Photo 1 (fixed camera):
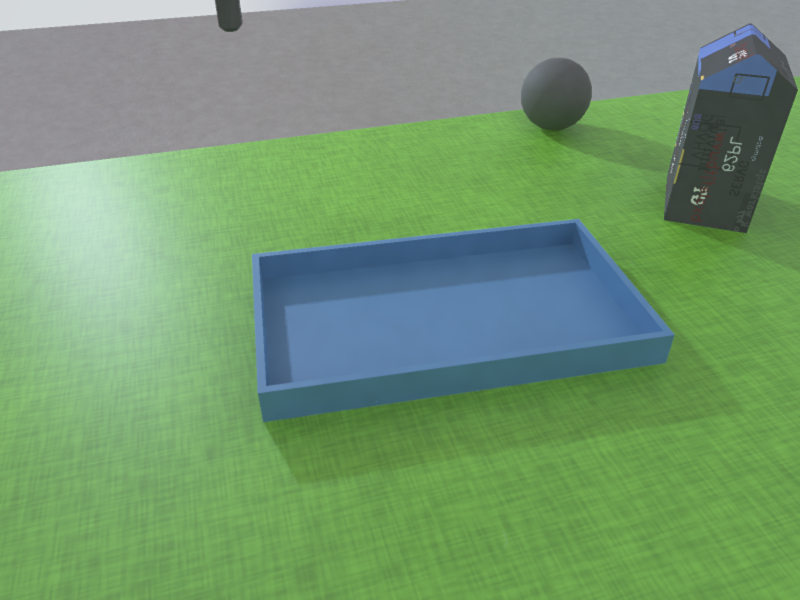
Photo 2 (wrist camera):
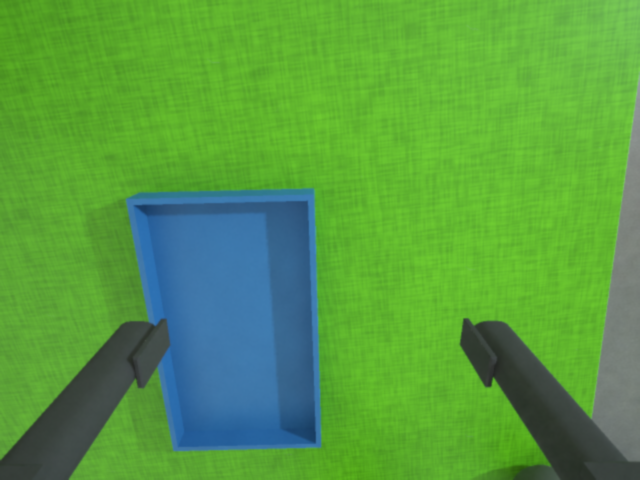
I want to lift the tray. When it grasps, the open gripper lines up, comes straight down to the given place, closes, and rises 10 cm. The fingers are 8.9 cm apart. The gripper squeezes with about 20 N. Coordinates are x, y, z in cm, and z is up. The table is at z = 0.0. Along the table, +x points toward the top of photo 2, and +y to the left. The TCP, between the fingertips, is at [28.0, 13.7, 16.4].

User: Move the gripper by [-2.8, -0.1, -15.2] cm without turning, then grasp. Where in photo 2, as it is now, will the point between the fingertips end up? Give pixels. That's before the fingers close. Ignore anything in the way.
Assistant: [317, 246]

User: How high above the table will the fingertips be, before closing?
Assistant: 1.2 cm

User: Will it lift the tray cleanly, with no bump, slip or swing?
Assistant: Yes

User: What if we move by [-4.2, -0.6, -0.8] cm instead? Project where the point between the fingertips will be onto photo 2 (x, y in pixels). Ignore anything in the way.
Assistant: [332, 419]

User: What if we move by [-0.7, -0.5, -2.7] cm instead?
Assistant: [329, 308]

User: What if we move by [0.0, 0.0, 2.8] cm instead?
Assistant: [315, 397]

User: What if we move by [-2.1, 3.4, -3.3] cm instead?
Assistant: [230, 331]

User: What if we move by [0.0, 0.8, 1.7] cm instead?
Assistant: [286, 367]

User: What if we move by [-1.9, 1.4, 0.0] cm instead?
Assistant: [272, 382]

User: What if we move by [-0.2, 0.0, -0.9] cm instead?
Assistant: [315, 320]
